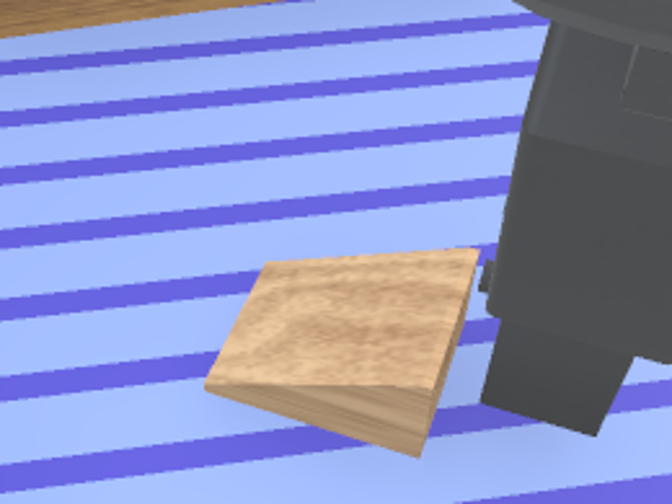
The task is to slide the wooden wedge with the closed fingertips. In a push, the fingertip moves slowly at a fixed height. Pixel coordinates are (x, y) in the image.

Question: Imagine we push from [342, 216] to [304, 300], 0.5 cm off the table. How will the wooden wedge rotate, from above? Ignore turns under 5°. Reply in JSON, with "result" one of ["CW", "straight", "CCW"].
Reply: {"result": "CCW"}

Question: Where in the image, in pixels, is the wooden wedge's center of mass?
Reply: [366, 341]

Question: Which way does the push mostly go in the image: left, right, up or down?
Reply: down
